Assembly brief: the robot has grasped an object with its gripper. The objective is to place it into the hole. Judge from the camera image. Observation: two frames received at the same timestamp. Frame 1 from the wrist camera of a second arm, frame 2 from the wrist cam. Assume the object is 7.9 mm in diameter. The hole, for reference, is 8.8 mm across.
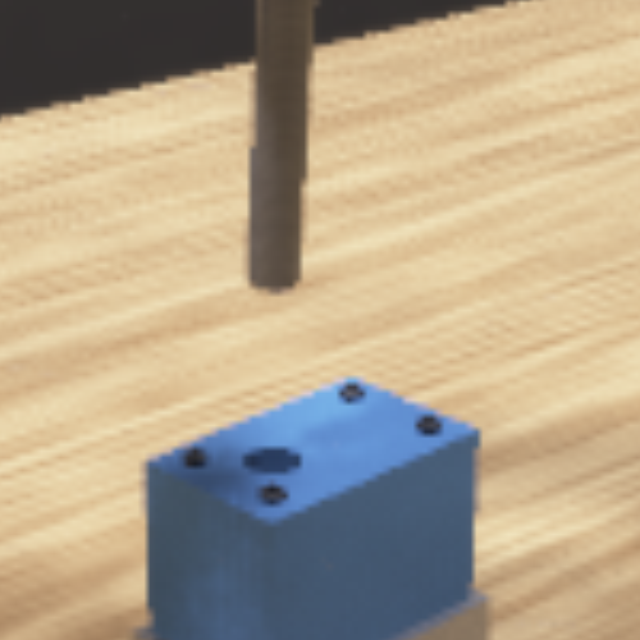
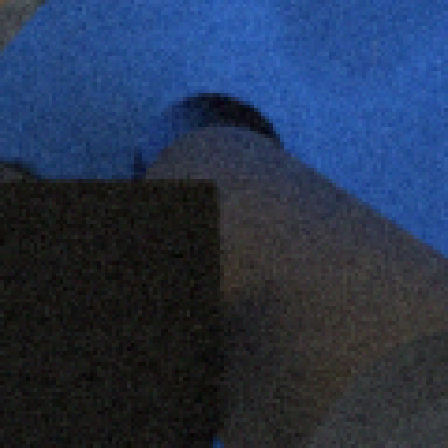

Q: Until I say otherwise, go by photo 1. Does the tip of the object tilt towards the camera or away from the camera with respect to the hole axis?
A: towards

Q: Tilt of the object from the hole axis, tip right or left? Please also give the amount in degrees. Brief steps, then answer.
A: Tip at (272, 285)
30 mm back along its center line: (282, 81)
If it were straight, that would be at (272, 82)
The difference has a component of 10.4 px right
At about 7.25 px/mm, that's 10.4 / 7.25 = 1.4 mm
Its rear end leans asin(1.4 / 30) = 3° that way, so its tip points left
Final answer: left, 3 degrees

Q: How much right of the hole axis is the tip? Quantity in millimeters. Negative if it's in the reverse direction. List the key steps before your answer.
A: Tip at (272, 285), hole at (273, 460)
Gap along the axis ≈ 27.7 mm
Pushed straight in, it lands at (273, 457)
Its miss has a component of 0.2 px left
Scale that way ≈ 6.67 px/mm
Offset = 0.2 / 6.67 = 0.0 mm
Final answer: 0.0

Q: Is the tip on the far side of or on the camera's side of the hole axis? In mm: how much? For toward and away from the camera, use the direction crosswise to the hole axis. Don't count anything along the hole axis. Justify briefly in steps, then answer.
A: Tip at (272, 285), hole at (273, 460)
Gap along the axis ≈ 27.7 mm
Pushed straight in, it lands at (273, 457)
Its miss has a component of 3.0 px away from the camera
Scale that way ≈ 2.97 px/mm
Offset = 3.0 / 2.97 = 1.0 mm
Final answer: far side, 1.0 mm
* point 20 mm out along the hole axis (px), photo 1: (272, 337)
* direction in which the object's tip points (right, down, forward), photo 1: [-0.04, 0.90, 0.44]
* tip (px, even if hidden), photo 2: (219, 212)
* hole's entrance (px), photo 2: (210, 173)
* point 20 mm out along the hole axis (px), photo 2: (218, 214)
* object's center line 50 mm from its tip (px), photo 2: (342, 362)
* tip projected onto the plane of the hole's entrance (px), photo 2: (208, 154)

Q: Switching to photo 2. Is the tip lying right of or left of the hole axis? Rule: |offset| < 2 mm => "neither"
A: neither

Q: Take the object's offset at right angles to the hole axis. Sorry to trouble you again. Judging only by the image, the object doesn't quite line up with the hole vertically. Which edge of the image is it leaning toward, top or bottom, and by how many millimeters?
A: Top, 1.0 mm
